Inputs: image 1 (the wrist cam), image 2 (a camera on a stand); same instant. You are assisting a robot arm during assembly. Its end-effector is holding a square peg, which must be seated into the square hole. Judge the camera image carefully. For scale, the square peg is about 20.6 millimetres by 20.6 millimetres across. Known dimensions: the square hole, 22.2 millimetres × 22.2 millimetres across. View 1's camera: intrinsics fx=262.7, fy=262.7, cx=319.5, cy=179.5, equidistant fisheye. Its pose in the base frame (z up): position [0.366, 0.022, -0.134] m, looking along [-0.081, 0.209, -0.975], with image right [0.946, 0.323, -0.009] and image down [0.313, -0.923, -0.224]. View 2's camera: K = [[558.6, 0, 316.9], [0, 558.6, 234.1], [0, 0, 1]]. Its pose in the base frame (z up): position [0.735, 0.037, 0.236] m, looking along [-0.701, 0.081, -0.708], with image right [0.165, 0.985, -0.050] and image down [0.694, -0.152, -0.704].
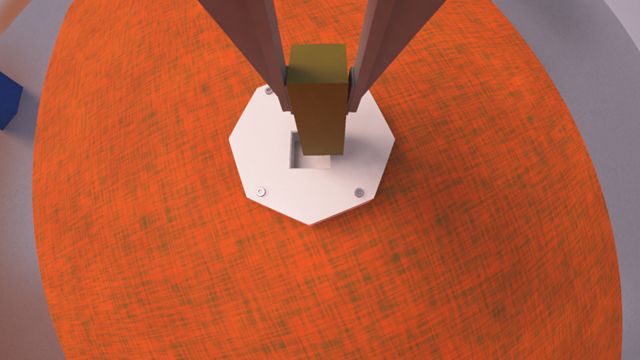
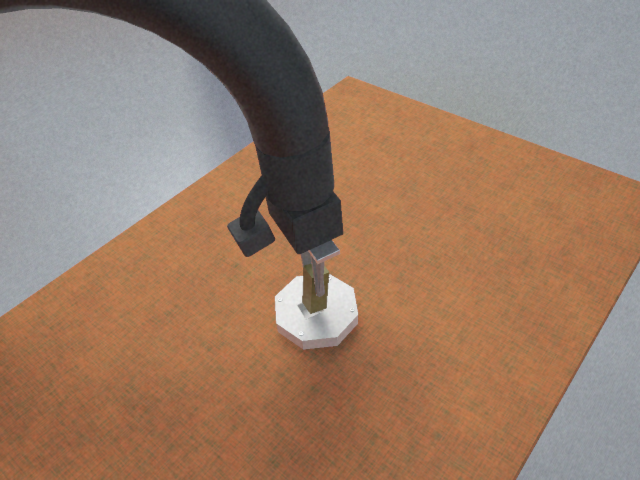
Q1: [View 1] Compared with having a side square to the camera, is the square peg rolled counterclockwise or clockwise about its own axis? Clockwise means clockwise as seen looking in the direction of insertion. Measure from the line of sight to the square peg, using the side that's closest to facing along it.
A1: Clockwise

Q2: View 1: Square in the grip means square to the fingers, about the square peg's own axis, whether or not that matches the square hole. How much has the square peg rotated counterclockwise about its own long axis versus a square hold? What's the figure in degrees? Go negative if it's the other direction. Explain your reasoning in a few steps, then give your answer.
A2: Across its tip, its midline runs from [304, 138] to [342, 137]
Square in the fingers, that would run from [304, 138] to [342, 137]
So it's rolled about 0°
Answer: 0

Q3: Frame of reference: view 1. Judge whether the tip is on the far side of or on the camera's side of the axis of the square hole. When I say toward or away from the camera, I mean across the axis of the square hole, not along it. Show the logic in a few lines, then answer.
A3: View 1: tip at [323, 138], square hole at [310, 149]
View 2: tip at [314, 305], square hole at [310, 307]
Let g be the gap along the axis, d the offset away from view 1's camera, and s the offset to the right in view 1
s ≈ 7.5 mm
In view 1 it looks 5.2 mm out along the axis: 0.34 g + 0.94 d - 0.07 s = 5.2
In view 2 it looks 2.6 mm out along the axis: 0.61 g + 0.36 d - 0.71 s = 2.6
Solving: g = 11.9 mm, d = 1.8 mm
Answer: Far side

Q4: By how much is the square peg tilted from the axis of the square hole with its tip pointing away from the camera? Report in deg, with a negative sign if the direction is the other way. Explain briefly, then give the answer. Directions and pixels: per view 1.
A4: If it were straight, the square peg would be seen about 22° from end-on
It's seen about 29° from end-on
Its top leans 29 - 22 = 7° away from the camera, so its tip points towards the camera
Answer: -7

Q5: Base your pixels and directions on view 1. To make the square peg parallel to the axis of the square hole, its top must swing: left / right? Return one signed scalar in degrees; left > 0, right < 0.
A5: -2

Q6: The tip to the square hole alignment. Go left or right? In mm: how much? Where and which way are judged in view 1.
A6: 7.5 mm left

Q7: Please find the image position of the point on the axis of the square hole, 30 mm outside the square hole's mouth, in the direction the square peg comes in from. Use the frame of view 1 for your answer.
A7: [307, 127]

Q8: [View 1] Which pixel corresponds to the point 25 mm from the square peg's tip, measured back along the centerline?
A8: [321, 111]

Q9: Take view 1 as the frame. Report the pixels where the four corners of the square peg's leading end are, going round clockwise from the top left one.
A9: [304, 122], [342, 121], [343, 155], [303, 155]

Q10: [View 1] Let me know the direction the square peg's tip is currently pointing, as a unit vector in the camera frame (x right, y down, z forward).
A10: [0.05, 0.34, 0.94]

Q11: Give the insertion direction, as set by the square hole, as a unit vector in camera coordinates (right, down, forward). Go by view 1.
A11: [0.01, 0.22, 0.97]

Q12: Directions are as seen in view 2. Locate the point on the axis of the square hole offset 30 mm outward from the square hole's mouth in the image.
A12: [308, 291]

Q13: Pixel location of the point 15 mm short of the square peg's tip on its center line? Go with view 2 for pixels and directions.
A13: [314, 295]

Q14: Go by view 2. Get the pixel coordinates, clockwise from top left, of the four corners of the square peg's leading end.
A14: [302, 302], [318, 296], [326, 308], [310, 314]

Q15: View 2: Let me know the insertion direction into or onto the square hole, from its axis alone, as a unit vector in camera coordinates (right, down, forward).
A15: [0.05, 0.70, 0.71]

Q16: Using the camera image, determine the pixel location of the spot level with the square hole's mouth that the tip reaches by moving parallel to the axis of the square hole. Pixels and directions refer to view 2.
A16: [314, 311]

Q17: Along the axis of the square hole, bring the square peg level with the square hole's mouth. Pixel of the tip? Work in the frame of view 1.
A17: [323, 145]

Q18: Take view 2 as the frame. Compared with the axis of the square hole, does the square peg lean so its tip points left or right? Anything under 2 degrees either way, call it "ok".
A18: Left
